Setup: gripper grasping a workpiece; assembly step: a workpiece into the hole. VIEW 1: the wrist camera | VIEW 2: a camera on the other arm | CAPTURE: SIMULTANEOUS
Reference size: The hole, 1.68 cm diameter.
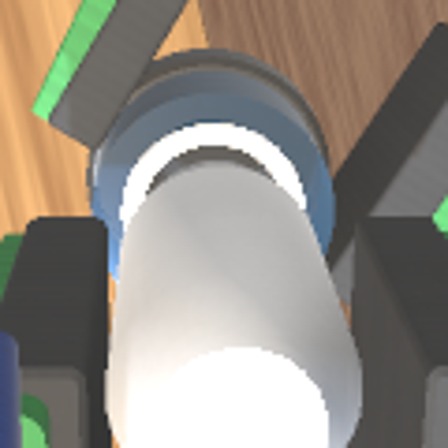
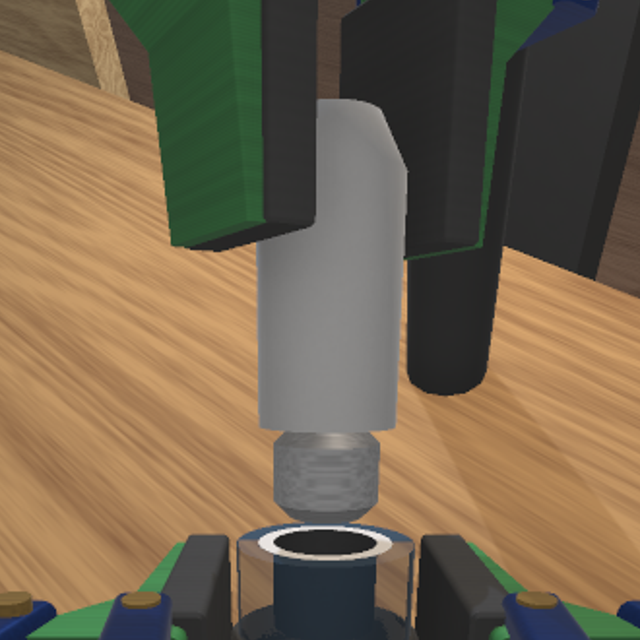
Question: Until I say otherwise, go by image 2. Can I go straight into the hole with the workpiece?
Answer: Yes. It's lined up and straight, so guide it straight in.
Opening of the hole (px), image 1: [213, 214]
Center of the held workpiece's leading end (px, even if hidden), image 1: [214, 225]
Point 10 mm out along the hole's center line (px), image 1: [216, 239]
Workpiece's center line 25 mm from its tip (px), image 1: [223, 298]
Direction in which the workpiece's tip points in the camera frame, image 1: [-0.01, -0.36, 0.93]
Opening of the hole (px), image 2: [325, 541]
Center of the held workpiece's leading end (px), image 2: [325, 515]
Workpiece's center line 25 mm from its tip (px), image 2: [328, 350]
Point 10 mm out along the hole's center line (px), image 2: [326, 480]
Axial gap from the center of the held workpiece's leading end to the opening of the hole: 4.3 mm
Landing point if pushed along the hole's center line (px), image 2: [325, 541]
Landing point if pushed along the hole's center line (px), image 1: [213, 215]
